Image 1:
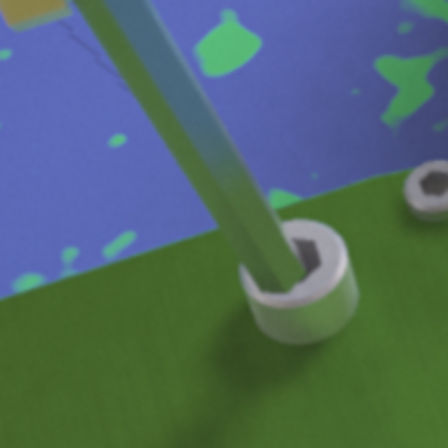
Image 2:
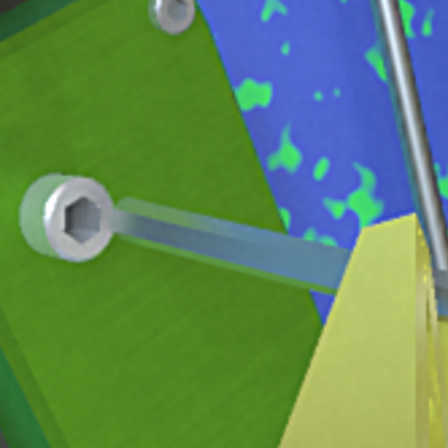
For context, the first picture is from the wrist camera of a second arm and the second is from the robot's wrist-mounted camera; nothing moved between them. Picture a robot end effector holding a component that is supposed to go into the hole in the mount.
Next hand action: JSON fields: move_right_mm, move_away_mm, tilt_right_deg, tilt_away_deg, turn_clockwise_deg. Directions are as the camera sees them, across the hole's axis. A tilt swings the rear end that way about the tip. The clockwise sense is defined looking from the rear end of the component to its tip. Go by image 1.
{"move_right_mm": 1.2, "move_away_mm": 3.0, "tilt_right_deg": 8, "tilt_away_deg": 4, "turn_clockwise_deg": 0}
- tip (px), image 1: (280, 273)
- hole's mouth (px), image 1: (292, 260)
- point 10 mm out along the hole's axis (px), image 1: (265, 179)
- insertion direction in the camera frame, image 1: [0.14, 0.52, 0.84]
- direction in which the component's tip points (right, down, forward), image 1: [0.24, 0.41, 0.88]
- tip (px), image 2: (122, 218)
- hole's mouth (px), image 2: (82, 220)
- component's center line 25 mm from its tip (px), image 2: (304, 263)
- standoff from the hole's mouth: 0.25 cm
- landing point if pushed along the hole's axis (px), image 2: (108, 215)
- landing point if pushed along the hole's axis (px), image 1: (287, 293)

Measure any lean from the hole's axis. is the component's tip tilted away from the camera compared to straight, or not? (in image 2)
no

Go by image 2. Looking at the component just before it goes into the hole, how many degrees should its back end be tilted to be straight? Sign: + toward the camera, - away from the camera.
+7.9°
